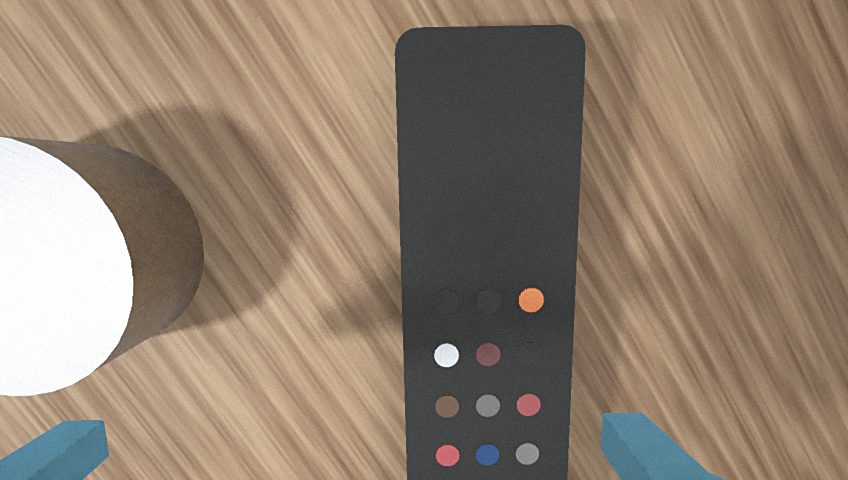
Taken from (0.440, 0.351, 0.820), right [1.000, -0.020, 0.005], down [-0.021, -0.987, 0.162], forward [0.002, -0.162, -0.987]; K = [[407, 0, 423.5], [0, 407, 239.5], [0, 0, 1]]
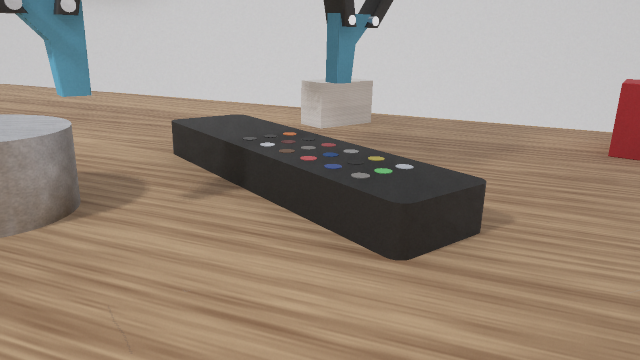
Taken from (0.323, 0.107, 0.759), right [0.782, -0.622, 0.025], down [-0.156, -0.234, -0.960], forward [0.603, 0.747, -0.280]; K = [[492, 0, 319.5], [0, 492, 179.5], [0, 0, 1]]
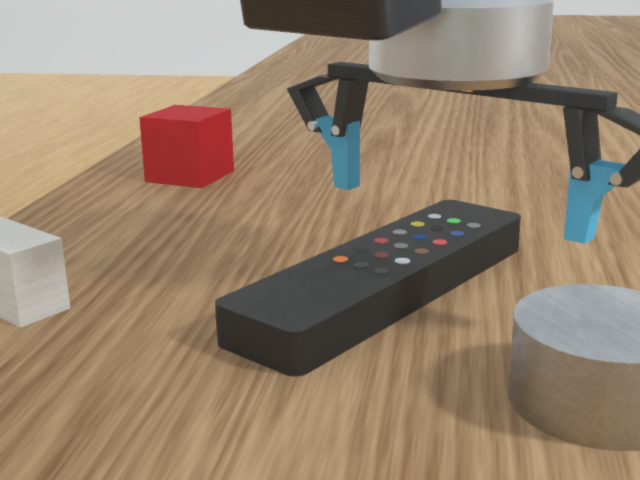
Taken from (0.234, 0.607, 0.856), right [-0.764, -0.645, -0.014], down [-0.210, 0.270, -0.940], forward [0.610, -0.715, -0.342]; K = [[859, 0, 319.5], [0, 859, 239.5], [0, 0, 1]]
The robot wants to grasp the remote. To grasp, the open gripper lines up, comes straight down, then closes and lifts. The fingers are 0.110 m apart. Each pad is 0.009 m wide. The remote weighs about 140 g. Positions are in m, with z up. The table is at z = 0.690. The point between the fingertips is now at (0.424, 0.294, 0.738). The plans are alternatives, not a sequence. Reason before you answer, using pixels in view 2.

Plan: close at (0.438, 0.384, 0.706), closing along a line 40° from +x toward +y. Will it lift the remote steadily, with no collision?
Open fingertips: (123, 146) and (215, 113)
Their height above the table: 0.016 m
Way in: clear.
The fingers overlap it by 0.004 m from their tips.
They only catch its edge, so the first finger pushes it aside.
Answer: No.

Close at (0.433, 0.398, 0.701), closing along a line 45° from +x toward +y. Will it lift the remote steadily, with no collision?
Open fingertips: (115, 151) and (194, 117)
Their height above the table: 0.011 m
Way in: clear.
Between the pads: nothing. They close 0.006 m to the side of it.
Answer: No

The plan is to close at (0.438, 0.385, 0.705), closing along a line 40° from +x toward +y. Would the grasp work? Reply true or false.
Open fingertips: (122, 147) and (215, 114)
Their height above the table: 0.015 m
Way in: clear.
The fingers overlap it by 0.005 m from their tips.
They meet a corner or a slope.
That's too steep for friction to hold.
Answer: false
